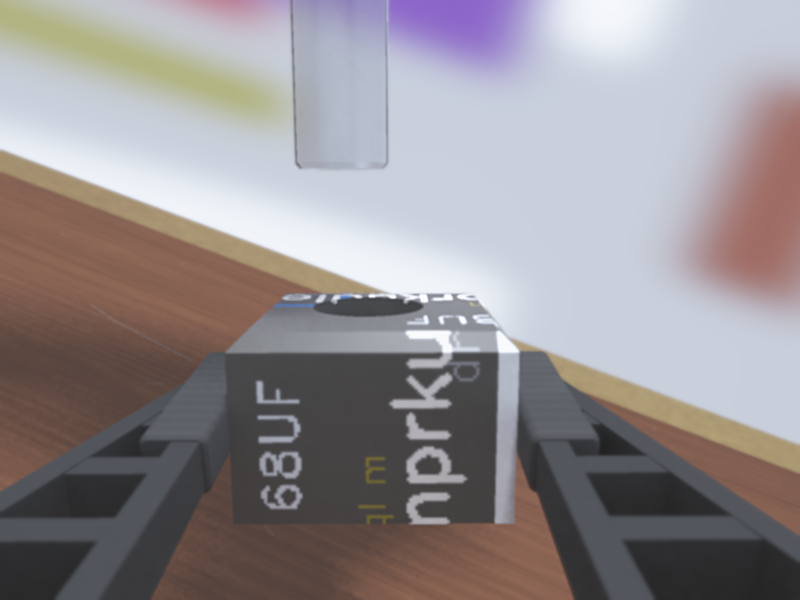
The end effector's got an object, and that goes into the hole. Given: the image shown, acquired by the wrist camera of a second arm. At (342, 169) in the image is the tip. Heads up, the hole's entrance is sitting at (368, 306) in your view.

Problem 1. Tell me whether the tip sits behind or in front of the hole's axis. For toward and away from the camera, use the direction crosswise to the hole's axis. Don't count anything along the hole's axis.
behind
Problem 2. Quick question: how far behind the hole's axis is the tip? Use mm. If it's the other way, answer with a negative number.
13
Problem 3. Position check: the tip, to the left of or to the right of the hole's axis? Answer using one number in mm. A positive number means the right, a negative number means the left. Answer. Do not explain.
-4
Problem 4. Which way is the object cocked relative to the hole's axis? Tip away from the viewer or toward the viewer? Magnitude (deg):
0.0 degrees
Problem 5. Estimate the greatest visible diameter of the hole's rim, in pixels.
111 px
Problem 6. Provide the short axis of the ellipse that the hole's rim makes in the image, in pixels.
20 px
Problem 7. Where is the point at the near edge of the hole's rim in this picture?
(369, 316)
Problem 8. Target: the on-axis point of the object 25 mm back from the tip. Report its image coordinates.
(339, 23)
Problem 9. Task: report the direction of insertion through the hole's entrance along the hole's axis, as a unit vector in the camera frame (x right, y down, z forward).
[0.00, 0.99, 0.17]
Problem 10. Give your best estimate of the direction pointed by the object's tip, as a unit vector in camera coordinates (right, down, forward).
[0.00, 0.99, 0.17]
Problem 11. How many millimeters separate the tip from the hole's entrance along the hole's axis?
23 mm
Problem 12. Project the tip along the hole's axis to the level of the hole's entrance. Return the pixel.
(344, 293)
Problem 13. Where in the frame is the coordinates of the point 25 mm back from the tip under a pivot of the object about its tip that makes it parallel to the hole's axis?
(339, 23)
